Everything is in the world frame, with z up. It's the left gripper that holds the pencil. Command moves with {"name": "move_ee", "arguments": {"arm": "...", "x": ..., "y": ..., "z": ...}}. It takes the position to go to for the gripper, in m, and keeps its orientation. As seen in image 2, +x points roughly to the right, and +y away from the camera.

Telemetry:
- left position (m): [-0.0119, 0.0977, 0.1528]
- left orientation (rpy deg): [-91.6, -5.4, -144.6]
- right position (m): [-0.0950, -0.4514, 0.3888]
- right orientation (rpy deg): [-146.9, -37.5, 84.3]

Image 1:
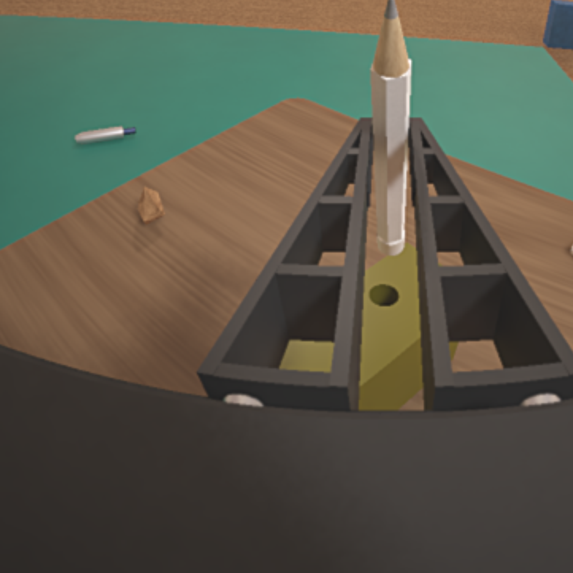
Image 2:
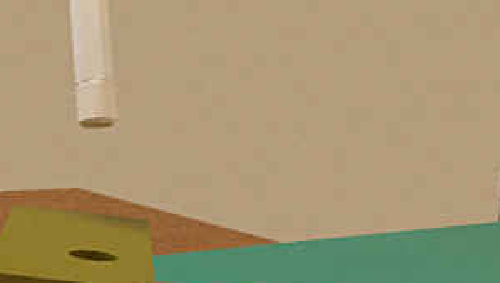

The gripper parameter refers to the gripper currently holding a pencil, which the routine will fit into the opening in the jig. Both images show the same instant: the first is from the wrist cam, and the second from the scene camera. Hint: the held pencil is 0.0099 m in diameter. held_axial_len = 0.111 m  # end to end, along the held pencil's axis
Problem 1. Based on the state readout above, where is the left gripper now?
[-0.0119, 0.0977, 0.1528]

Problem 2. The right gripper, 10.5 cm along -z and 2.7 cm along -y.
{"name": "move_ee", "arguments": {"arm": "right", "x": -0.0950, "y": -0.4784, "z": 0.2838}}
